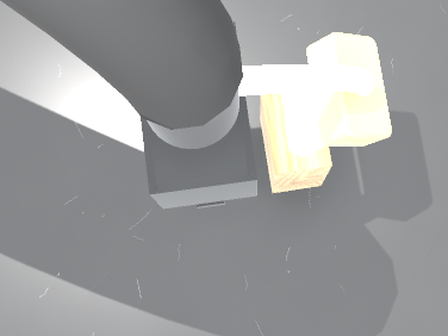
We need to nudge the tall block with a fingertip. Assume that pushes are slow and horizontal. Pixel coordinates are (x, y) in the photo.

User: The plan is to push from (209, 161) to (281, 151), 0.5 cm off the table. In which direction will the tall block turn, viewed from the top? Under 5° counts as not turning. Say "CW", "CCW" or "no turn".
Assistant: no turn
